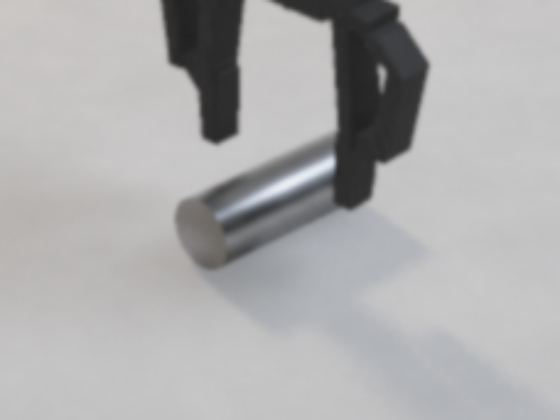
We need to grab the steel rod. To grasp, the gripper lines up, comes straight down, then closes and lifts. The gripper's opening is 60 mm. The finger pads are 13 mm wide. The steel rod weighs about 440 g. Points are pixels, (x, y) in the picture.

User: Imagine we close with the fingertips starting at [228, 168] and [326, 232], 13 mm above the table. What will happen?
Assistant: It's held firmly, and lifts cleanly.
